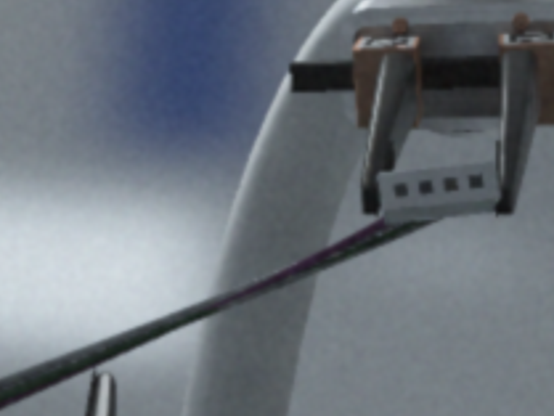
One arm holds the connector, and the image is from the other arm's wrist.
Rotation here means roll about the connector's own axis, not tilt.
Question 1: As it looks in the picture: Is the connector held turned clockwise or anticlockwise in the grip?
anticlockwise

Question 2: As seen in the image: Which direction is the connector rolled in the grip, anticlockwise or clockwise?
anticlockwise

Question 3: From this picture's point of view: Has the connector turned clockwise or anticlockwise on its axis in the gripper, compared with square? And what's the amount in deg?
7 degrees anticlockwise

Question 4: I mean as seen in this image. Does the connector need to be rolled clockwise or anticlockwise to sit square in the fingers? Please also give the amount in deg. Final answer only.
7 degrees clockwise
